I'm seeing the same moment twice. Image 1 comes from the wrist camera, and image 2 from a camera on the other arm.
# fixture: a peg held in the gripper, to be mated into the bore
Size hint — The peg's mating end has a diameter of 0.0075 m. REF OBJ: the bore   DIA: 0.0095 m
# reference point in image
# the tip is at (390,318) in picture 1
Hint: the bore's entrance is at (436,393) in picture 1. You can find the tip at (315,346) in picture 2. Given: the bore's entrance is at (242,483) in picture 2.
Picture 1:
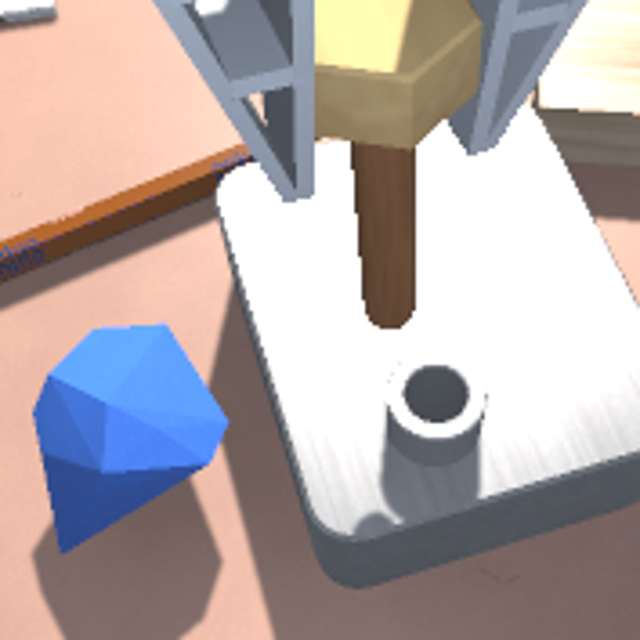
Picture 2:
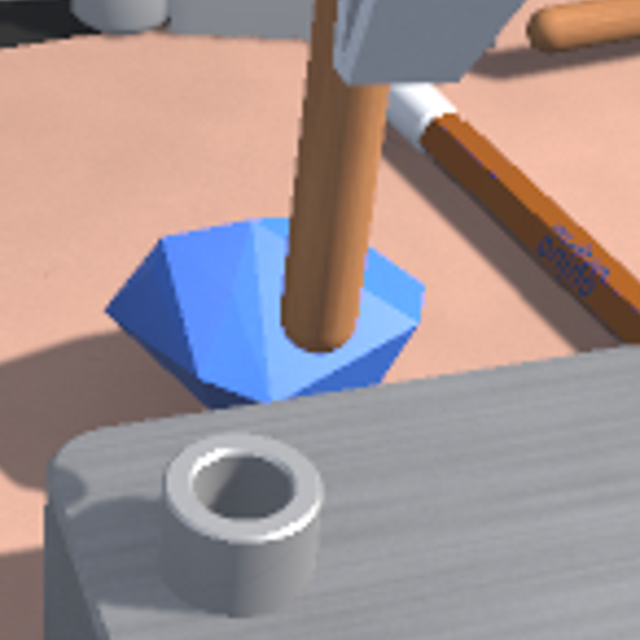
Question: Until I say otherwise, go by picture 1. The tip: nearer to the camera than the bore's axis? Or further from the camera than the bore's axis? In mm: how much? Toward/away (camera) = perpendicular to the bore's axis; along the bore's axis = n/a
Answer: 5.7 mm further
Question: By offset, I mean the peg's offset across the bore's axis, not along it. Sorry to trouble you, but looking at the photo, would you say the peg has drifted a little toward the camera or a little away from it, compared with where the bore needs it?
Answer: away
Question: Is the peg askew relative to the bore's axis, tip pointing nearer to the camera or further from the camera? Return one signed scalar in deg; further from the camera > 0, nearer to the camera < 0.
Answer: -1.2
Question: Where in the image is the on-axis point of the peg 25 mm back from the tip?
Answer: (385,207)
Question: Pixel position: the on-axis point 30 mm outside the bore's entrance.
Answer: (447,284)
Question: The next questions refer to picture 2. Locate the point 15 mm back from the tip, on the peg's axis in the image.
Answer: (331,216)
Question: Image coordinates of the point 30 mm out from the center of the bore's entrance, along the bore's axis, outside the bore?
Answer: (262,229)
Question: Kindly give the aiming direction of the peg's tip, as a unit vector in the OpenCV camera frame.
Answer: [-0.10, 0.86, 0.50]
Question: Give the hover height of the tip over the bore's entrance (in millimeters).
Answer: 11.6
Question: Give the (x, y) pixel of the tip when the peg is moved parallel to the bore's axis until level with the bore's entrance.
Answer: (306,438)
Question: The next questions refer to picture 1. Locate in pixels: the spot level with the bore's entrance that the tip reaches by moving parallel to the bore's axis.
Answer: (389,357)
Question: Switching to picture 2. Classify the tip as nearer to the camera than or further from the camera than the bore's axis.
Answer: further
